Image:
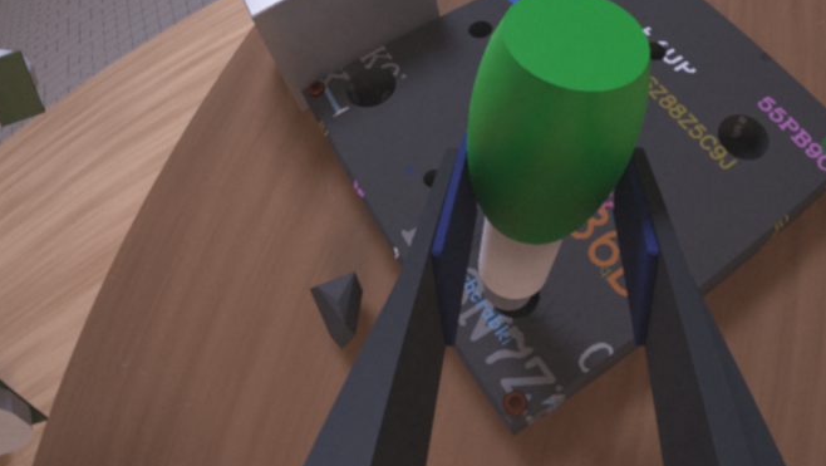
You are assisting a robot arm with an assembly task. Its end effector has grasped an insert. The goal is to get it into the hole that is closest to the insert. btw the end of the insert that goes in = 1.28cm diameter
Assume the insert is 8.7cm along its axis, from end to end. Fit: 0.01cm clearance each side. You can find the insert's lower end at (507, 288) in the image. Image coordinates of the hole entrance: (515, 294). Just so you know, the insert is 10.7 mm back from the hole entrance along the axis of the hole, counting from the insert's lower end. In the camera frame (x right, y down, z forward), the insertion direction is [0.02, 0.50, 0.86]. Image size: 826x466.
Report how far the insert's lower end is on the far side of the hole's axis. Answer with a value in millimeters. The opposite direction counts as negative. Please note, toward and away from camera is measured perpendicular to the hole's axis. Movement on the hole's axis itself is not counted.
-1.4
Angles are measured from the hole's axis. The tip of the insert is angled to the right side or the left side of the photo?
It is angled to the left side.
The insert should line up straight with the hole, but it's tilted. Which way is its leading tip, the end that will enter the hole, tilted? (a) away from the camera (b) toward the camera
b
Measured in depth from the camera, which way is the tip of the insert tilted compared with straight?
Toward the camera
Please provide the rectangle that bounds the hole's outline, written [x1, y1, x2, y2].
[492, 272, 539, 317]
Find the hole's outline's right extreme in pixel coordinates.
(538, 290)
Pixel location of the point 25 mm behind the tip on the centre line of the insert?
(519, 244)
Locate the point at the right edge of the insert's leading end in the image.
(530, 285)
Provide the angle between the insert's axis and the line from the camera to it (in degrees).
24 deg
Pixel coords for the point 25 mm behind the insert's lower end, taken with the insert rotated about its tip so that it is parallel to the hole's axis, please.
(500, 251)
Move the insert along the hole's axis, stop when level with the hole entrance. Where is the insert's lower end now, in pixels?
(509, 300)
